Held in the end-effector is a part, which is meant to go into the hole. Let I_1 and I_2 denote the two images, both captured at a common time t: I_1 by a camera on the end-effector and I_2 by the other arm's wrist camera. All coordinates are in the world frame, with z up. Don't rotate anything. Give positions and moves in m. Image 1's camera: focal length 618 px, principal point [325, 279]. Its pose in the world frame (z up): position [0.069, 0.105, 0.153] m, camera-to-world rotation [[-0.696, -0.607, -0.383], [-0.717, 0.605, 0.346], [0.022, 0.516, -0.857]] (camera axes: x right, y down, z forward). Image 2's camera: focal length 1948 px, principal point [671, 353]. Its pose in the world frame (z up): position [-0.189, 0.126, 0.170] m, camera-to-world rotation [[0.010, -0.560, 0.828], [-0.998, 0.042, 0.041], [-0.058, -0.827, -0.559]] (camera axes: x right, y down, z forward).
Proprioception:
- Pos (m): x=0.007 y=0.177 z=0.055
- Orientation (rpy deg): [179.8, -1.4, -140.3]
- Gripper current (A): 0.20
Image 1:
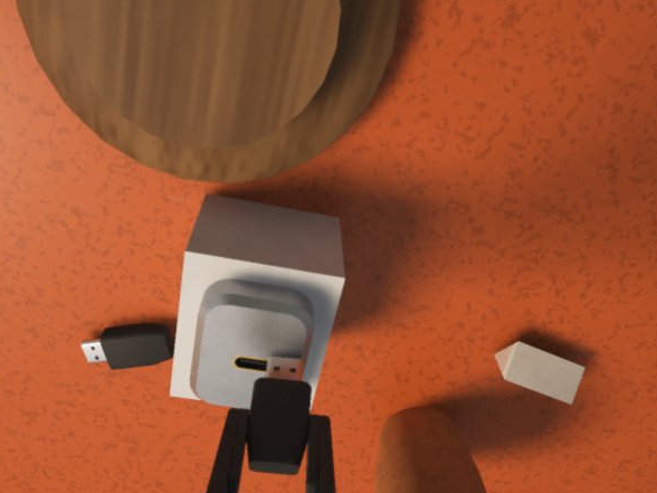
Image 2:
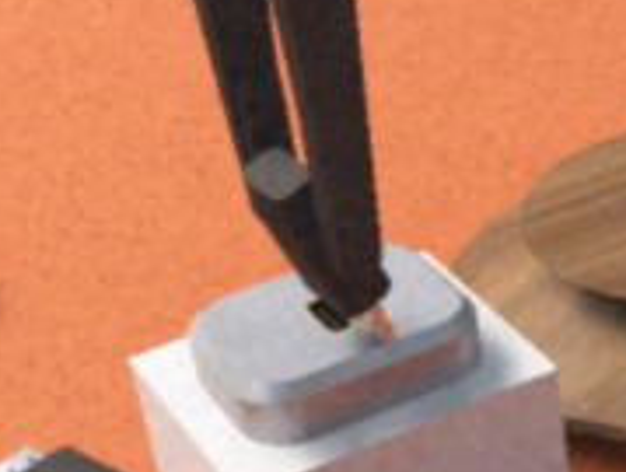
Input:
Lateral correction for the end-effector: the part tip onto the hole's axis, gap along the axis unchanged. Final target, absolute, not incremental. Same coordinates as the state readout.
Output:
x=0.011 y=0.183 z=0.055
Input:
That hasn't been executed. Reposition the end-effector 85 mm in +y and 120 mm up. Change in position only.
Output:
x=0.000 y=0.085 z=0.120
